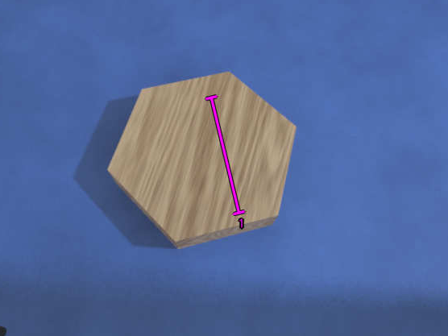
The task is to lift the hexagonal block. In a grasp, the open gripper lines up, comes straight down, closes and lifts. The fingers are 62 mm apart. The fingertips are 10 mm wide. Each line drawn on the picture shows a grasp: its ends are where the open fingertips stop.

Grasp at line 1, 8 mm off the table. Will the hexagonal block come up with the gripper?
No.
